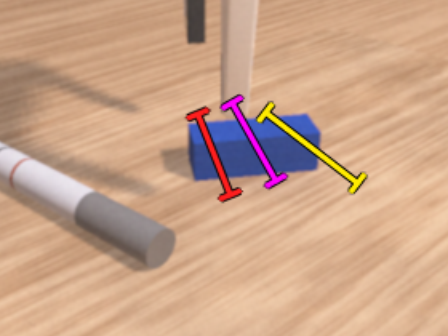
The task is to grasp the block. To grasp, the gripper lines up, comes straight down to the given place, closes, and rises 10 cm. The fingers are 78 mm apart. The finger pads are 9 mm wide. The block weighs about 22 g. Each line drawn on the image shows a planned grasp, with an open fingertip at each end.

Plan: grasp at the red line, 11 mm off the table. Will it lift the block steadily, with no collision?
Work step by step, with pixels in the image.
Open fingertips: (197, 114) and (230, 194)
Way in: clear.
The fingers overlap it by 8 mm from their tips.
Width at the pads: 20 mm
Once gripped, the pads press on it head-on.
Weight: about 22 g
Center of mass: (252, 146), 20 mm horizontally from the middle of where it's gripped
The pads can hold that.
Answer: Yes.
